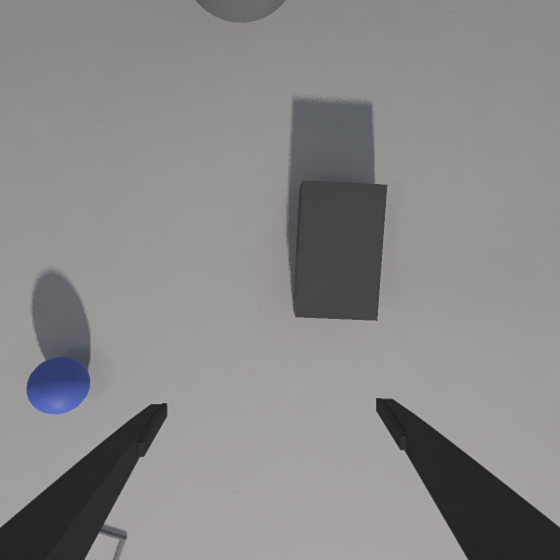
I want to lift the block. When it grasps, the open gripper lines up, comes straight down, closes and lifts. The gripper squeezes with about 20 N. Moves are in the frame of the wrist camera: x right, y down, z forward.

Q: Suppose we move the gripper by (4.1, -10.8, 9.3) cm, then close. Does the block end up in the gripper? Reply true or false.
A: true
